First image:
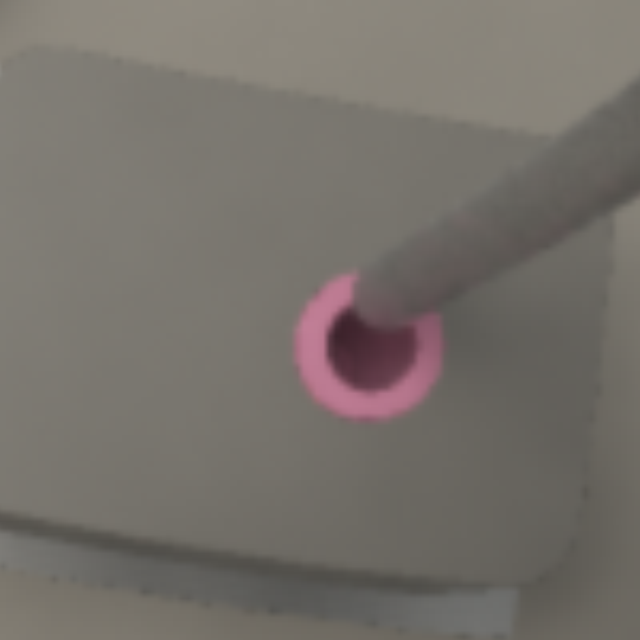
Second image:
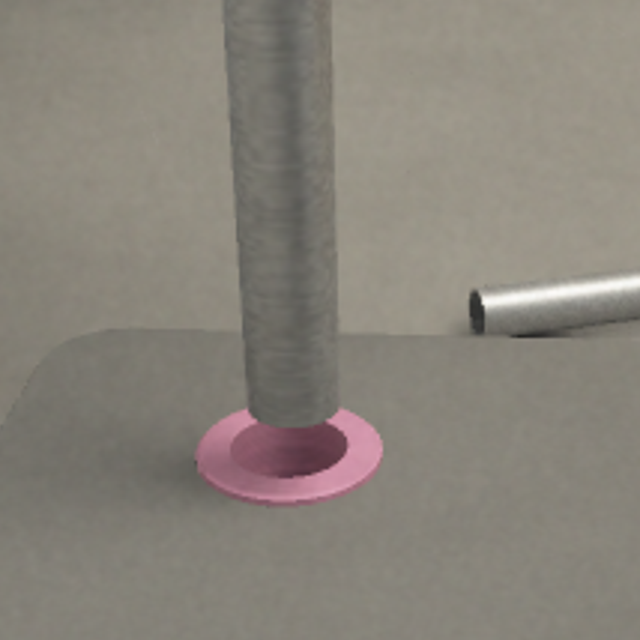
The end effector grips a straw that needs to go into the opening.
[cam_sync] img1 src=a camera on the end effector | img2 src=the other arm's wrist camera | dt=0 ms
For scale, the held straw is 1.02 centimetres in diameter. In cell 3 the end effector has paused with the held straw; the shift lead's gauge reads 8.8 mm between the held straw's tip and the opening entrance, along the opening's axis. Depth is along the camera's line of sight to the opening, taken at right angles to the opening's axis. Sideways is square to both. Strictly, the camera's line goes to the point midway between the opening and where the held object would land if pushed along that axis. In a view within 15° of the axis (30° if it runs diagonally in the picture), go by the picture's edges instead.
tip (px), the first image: (387, 293)
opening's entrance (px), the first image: (371, 345)
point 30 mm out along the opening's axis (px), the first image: (447, 306)
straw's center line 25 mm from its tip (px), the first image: (452, 255)
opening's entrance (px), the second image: (289, 446)
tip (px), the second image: (294, 404)
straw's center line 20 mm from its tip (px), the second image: (286, 233)
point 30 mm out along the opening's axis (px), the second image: (278, 201)
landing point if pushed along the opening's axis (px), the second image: (296, 472)
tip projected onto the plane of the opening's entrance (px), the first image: (367, 305)

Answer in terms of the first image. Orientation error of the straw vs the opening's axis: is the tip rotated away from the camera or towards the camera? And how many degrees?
0.0°

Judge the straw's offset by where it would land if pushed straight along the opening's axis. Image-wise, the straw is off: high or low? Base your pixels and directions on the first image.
High

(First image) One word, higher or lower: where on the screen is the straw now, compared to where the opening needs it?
higher

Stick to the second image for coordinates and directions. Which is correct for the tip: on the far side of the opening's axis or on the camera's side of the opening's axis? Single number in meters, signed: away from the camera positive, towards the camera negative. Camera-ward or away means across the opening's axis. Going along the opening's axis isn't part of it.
-0.006

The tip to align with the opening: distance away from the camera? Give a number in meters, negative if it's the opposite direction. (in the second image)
0.006
